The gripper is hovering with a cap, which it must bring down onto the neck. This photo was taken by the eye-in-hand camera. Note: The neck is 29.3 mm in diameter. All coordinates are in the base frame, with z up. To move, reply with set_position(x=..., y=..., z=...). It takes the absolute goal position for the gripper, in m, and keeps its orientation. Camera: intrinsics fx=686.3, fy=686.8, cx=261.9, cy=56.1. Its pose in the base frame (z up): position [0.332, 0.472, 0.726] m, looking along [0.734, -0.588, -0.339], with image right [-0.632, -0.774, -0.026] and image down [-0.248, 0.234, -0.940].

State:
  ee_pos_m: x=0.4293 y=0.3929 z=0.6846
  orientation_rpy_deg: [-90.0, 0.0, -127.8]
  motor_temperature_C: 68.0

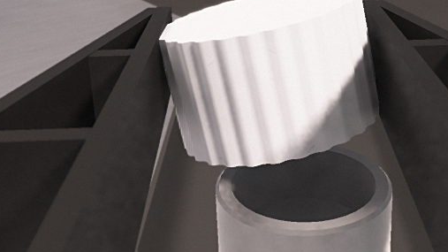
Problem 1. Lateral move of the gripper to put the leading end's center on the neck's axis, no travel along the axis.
set_position(x=0.4202, y=0.3962, z=0.6846)

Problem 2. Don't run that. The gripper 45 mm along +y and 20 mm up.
set_position(x=0.4293, y=0.4379, z=0.7046)
